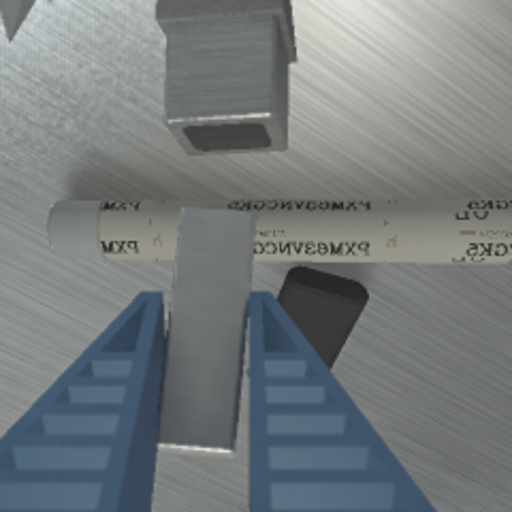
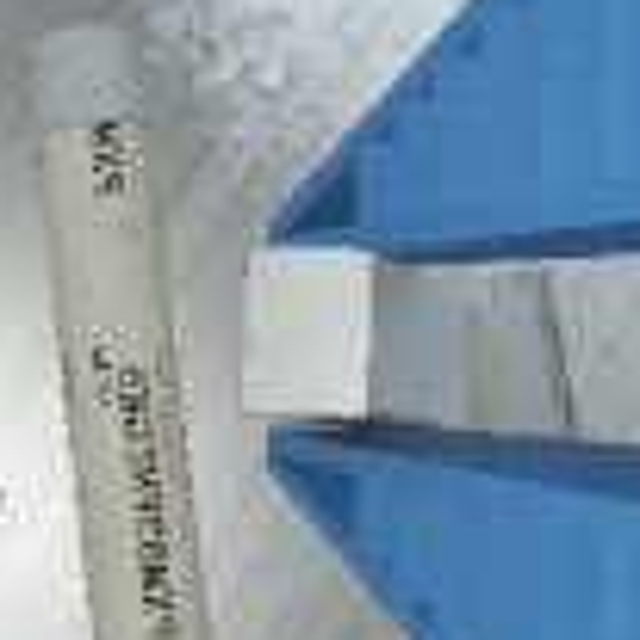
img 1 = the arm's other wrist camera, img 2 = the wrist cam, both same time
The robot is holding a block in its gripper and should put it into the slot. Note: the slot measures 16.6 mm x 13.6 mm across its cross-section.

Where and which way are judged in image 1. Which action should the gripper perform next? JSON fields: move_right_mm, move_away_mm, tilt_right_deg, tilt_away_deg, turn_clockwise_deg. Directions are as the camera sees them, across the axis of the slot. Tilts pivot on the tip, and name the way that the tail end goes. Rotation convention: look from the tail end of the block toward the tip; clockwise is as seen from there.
{"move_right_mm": 1.3, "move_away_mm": 3.7, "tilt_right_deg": 4, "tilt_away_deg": 6, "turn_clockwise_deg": -11}

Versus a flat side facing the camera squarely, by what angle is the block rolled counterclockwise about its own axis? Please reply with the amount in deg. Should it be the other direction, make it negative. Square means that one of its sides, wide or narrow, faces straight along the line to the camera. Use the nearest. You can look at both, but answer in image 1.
+4
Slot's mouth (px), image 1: (228, 137)
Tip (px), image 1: (219, 219)
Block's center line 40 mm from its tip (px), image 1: (198, 422)
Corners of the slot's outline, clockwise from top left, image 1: (179, 126), (263, 121), (273, 147), (196, 151)
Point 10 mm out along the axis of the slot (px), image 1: (227, 185)
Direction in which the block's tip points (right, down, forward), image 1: [0.09, -0.97, 0.22]
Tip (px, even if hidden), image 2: (417, 366)
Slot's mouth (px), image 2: (433, 374)
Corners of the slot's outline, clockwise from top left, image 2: (371, 319), (473, 298), (497, 431), (394, 449)
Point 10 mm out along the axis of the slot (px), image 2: (408, 375)
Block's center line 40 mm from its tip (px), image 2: (323, 336)
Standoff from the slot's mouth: 18.0 mm
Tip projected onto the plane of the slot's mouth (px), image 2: (463, 365)
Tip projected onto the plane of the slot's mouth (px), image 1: (221, 130)

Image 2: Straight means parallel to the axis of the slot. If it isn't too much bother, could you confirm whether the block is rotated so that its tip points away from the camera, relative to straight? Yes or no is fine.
Yes

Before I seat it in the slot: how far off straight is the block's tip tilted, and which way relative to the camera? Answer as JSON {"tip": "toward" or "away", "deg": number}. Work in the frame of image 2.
{"tip": "away", "deg": 7}
